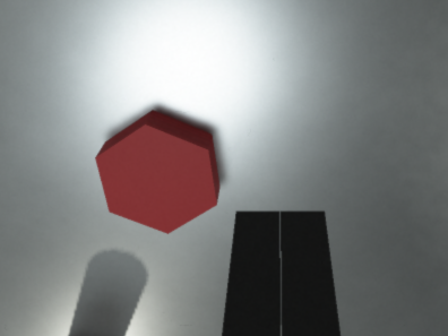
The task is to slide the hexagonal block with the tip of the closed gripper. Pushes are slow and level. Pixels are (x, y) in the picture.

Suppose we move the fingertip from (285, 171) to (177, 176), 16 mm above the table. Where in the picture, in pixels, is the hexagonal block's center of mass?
(160, 173)

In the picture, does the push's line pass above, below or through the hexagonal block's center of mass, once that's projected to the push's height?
Through it

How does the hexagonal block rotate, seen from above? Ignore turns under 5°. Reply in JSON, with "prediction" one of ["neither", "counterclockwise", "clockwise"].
{"prediction": "neither"}
